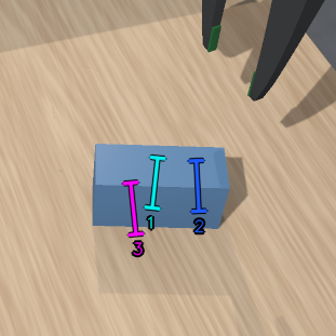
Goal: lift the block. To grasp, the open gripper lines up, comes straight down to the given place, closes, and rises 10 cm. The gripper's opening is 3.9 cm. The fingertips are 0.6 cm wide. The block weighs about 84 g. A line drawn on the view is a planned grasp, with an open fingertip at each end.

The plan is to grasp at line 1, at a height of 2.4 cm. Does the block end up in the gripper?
Yes
